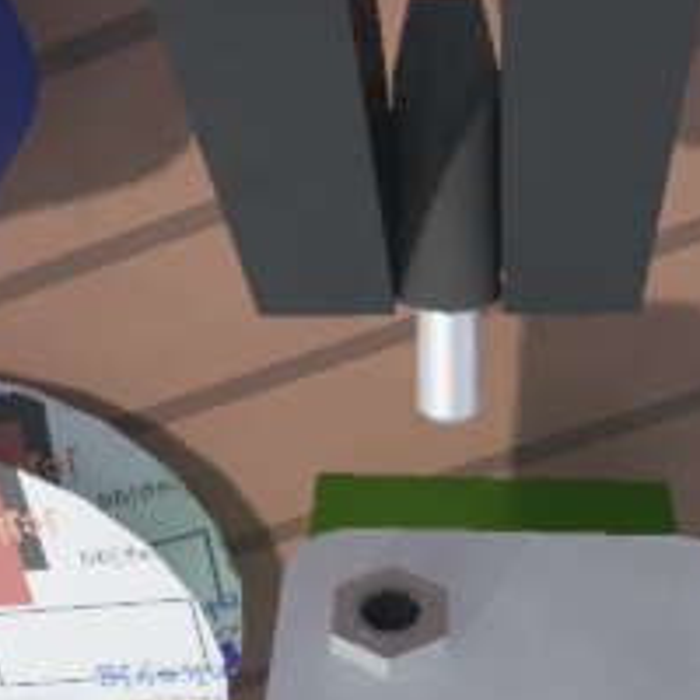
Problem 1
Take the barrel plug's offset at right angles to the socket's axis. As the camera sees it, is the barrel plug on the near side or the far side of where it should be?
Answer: the far side

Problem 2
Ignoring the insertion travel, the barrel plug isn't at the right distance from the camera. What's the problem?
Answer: It's too far from the camera.

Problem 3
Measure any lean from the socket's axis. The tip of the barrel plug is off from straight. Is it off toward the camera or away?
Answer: toward

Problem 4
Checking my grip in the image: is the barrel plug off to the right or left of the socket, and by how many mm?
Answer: Right, 4.9 mm

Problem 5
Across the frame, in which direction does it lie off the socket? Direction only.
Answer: right

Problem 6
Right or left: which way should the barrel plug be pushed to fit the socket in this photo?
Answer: It should be pushed to the left.

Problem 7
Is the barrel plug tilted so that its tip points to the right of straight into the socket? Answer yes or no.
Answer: yes

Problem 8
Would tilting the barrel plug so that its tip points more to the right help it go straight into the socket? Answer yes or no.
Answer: no

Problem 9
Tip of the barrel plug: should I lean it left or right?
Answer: Left.
